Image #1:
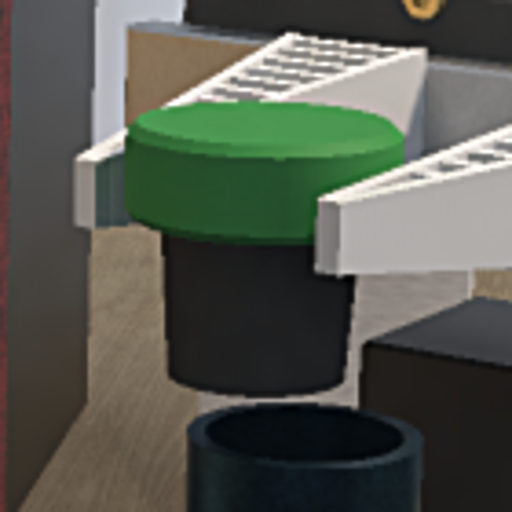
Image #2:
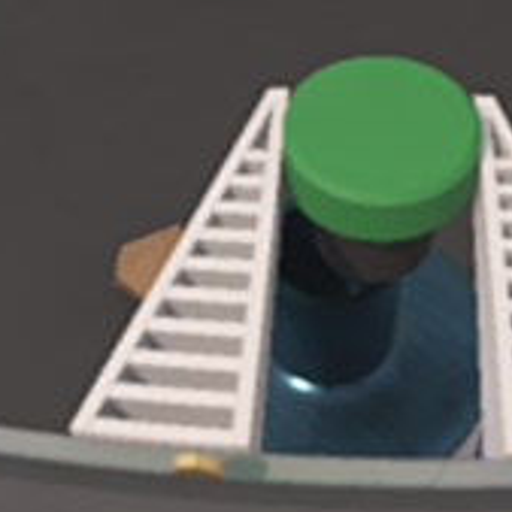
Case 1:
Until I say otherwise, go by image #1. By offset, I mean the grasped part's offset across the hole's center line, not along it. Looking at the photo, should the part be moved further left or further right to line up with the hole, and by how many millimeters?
Further right, 4.8 mm
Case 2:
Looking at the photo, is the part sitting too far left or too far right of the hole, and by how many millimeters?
Too far left, 4.8 mm
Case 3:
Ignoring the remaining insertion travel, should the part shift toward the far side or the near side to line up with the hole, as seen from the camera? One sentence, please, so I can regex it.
It should shift toward the near side.
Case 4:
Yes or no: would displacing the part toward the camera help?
Yes
